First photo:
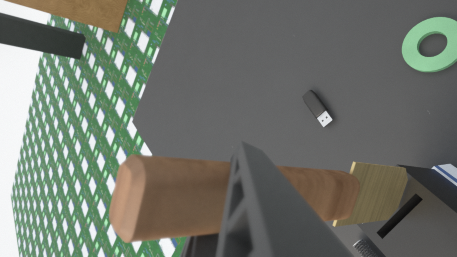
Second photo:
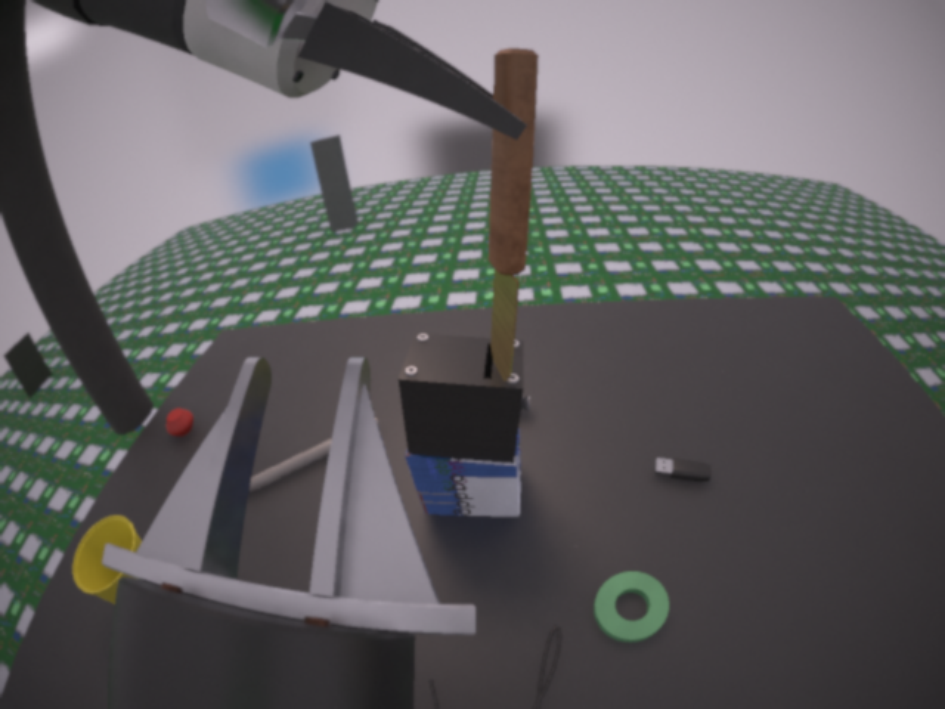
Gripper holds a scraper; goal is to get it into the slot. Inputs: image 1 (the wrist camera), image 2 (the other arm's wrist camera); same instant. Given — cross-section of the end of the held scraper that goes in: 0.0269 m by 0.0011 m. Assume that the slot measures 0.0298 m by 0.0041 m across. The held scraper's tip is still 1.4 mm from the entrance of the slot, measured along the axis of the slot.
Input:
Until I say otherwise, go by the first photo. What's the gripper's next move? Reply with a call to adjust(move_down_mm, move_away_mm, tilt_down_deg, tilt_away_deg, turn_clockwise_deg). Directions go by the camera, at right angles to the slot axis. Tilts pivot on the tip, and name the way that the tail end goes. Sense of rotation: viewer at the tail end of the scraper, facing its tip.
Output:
adjust(11.1, 4.8, 0, 0, 22)

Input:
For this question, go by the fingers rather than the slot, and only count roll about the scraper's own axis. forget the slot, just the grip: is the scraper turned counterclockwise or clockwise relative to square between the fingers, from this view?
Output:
counterclockwise

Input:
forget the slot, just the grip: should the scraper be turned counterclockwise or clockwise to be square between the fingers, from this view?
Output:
clockwise
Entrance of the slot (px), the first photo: (398, 216)
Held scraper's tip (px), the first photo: (402, 193)
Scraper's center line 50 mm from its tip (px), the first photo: (350, 194)
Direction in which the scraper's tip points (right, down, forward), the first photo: [0.78, 0.13, 0.62]
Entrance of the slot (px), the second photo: (489, 360)
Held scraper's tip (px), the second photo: (499, 372)
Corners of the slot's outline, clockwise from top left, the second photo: (487, 343), (494, 343), (491, 379), (482, 378)
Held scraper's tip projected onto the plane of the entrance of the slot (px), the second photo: (499, 374)
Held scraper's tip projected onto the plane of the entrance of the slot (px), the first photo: (403, 193)
